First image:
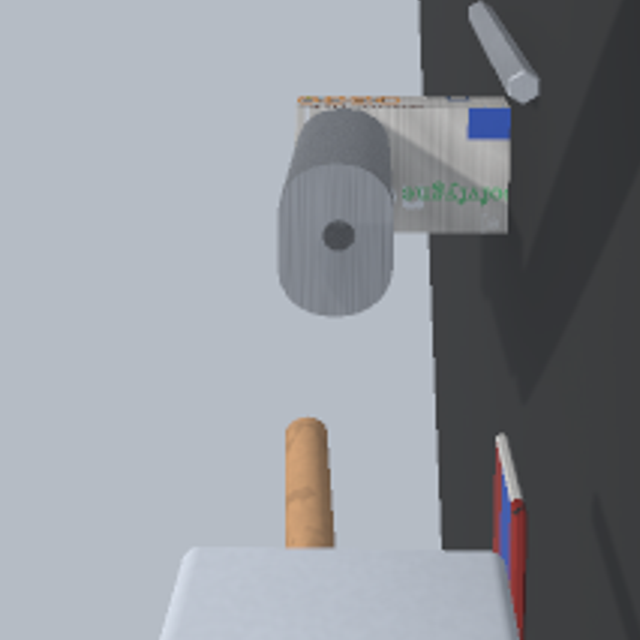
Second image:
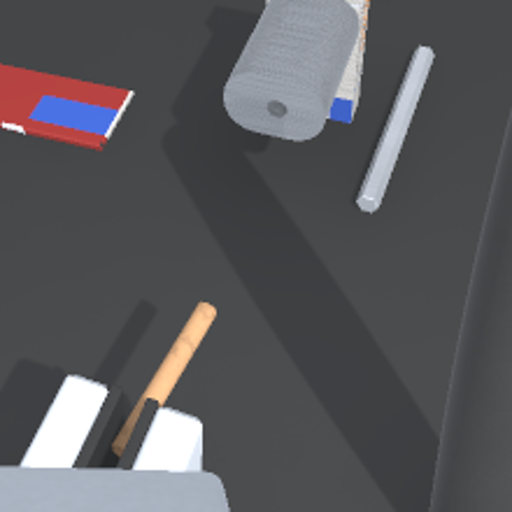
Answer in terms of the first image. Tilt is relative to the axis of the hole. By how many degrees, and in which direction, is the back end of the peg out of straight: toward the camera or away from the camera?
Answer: 8.2°, away from the camera

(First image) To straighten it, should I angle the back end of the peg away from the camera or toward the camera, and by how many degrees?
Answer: Toward the camera, 8.2 degrees

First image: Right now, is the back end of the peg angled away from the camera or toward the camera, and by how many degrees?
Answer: Away from the camera, 8.2 degrees

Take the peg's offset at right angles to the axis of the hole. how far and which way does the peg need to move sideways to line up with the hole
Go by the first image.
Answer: 1.5 mm right

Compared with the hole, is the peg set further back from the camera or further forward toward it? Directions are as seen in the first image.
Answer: Further forward

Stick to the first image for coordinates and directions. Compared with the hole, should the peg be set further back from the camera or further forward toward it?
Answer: Further back

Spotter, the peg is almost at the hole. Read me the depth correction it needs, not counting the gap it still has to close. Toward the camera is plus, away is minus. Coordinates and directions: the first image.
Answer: -4.2 mm

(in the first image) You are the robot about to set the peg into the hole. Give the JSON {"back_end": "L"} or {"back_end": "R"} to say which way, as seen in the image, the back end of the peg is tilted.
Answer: {"back_end": "R"}

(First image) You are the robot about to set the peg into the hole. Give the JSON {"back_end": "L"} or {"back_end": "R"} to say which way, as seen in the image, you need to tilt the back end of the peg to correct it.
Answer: {"back_end": "L"}
